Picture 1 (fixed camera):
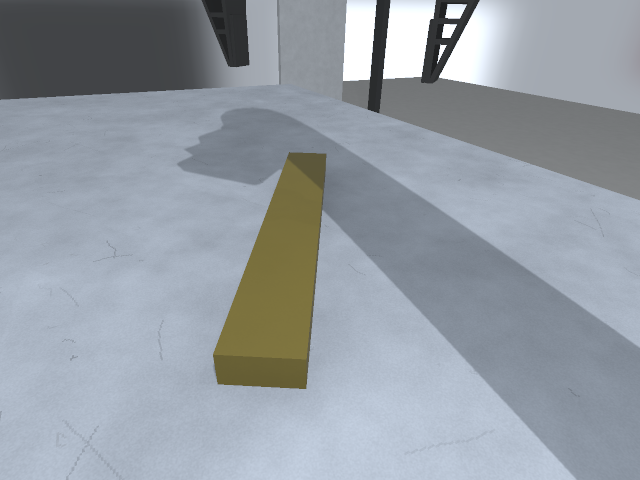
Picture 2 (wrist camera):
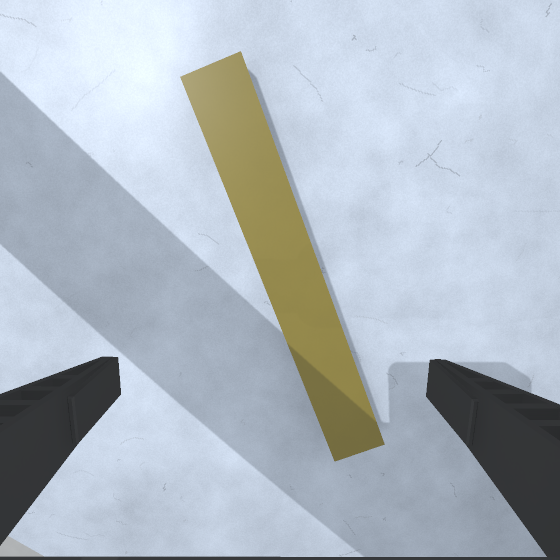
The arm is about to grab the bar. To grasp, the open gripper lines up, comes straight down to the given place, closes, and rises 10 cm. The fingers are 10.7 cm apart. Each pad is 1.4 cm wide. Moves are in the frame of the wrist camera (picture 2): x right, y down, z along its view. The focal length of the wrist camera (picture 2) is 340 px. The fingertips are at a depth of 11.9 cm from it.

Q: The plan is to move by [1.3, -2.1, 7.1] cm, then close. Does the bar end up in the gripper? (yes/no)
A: no

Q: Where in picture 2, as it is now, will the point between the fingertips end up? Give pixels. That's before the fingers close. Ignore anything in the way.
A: [299, 302]

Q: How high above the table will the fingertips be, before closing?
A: 1.9 cm
